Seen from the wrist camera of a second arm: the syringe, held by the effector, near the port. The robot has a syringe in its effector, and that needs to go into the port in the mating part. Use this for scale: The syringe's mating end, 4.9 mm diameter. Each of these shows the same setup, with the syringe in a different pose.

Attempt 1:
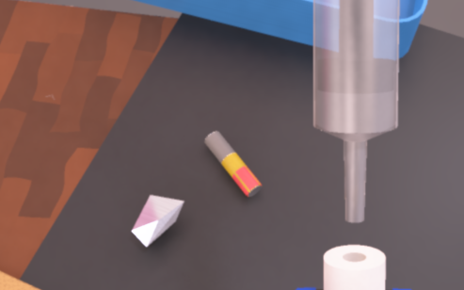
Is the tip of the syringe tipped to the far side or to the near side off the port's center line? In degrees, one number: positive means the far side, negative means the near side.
0
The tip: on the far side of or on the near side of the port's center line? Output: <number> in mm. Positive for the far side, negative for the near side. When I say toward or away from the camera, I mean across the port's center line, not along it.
0
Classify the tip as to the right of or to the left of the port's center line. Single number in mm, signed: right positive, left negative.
0
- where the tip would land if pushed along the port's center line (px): x=354, y=257
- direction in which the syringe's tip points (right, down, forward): [-0.01, 0.99, 0.13]

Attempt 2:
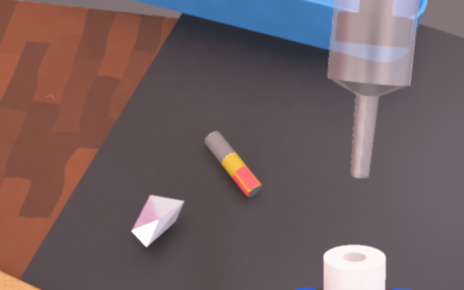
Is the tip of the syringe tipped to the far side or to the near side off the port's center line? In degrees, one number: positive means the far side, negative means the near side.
-3
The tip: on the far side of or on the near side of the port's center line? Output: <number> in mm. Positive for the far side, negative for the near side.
2
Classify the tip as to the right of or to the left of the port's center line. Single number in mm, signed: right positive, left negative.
1
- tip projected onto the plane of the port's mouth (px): x=358, y=254
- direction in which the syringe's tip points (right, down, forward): [-0.09, 0.99, 0.09]

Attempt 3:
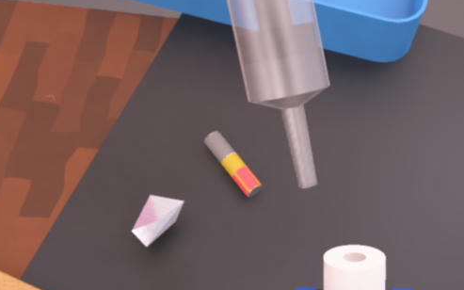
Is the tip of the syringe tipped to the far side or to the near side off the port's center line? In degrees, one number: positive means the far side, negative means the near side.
-2
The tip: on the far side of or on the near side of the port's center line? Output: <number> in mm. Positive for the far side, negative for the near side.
3
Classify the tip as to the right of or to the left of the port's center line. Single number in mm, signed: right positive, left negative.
-10
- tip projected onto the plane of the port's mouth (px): x=308, y=252
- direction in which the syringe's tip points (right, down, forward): [0.19, 0.98, 0.10]

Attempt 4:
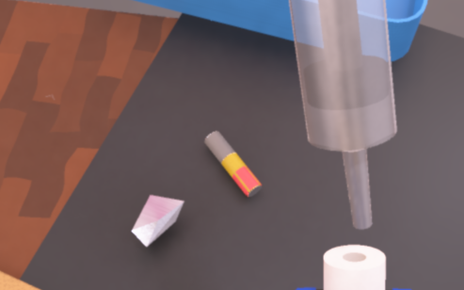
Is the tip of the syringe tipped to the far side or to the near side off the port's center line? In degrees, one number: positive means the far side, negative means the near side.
10
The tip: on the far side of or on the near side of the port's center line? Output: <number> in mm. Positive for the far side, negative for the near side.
-4
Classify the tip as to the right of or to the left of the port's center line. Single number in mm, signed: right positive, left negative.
2
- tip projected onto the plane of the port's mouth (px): x=362, y=264
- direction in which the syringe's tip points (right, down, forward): [0.11, 0.95, 0.31]

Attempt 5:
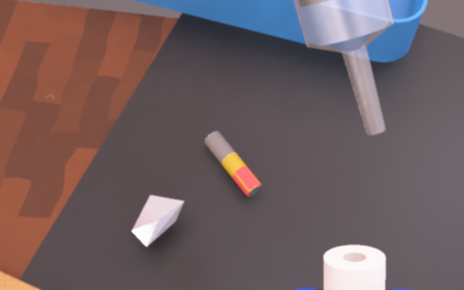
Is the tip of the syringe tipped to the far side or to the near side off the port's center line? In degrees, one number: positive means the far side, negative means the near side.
5
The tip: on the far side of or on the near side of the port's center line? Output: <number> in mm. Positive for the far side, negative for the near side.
-4
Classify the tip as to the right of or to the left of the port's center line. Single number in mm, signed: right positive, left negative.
4
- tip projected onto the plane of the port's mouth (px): x=374, y=264
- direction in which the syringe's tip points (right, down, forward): [0.26, 0.94, 0.21]

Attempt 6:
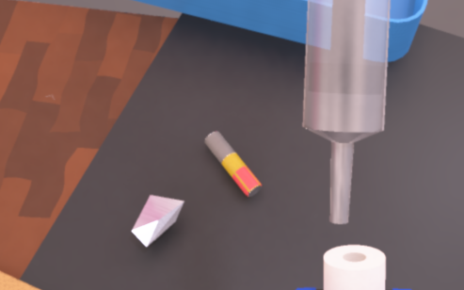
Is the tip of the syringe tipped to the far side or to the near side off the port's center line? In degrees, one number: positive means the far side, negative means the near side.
-5
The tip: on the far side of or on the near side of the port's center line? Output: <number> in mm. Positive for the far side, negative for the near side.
2
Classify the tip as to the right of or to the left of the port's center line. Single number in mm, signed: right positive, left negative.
-3
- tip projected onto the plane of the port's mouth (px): x=338, y=253
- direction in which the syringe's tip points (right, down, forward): [-0.05, 1.00, 0.05]
